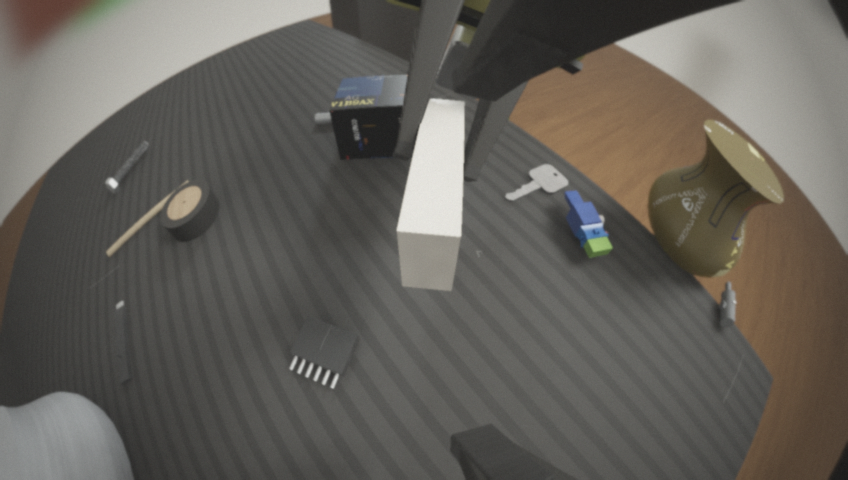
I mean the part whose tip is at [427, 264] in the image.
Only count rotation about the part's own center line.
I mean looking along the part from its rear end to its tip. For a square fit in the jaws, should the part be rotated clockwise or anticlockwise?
anticlockwise
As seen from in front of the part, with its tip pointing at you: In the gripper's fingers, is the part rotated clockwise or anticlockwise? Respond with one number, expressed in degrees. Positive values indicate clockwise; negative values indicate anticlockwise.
-18
